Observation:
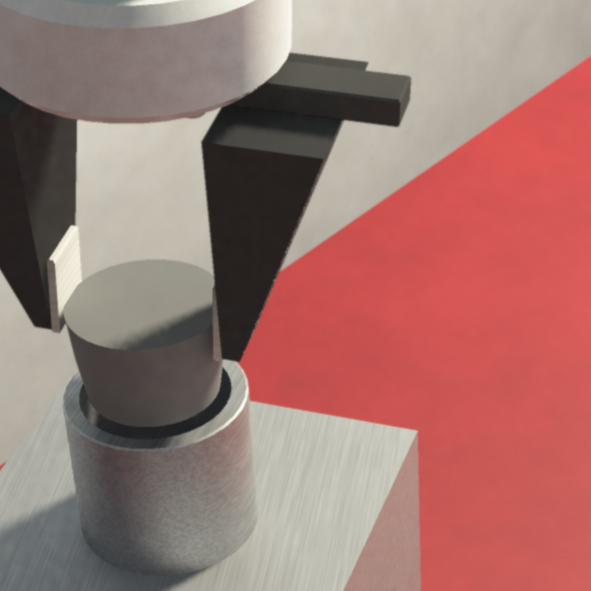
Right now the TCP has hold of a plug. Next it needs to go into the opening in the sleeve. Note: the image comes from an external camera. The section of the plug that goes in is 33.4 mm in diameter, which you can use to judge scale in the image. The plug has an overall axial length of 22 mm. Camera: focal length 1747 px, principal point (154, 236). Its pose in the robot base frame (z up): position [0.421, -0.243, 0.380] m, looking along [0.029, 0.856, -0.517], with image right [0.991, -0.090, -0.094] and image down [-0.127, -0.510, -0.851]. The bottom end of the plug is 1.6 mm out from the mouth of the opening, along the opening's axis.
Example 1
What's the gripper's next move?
It's lined up and straight, so slide it straight in.
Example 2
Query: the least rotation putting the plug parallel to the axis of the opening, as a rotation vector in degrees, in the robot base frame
[0, 0, 0]
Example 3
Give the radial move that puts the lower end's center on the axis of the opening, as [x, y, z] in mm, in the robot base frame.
[0.1, 0.1, 0.0]
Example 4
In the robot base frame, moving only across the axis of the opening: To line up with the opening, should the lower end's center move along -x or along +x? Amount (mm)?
0.1 mm +x
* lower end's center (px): (154, 386)
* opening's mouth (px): (155, 391)
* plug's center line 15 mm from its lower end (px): (147, 330)
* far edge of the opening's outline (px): (150, 348)
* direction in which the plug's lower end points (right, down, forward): [0.09, 0.85, 0.52]
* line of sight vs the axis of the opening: 54°
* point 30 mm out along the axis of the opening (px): (141, 279)
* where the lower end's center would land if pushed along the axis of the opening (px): (154, 391)
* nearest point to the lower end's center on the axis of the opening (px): (154, 385)
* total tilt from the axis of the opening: 0°
